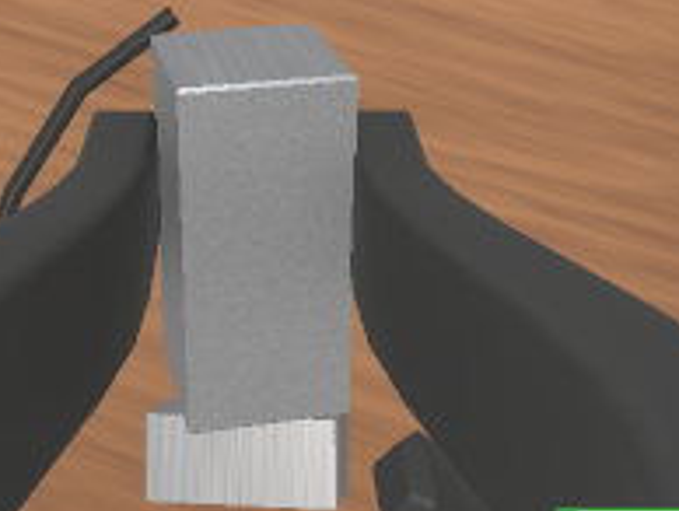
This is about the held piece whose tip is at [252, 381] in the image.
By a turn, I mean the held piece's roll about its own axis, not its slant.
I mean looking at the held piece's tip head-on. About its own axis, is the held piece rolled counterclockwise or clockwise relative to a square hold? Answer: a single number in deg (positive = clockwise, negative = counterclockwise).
12
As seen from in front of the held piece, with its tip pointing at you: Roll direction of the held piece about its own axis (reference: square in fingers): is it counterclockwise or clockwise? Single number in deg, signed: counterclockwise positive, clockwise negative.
-12
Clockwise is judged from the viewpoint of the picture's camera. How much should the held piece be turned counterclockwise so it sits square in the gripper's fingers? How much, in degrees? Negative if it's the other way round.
-12
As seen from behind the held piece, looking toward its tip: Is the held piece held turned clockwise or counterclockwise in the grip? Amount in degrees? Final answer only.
counterclockwise, 12 deg
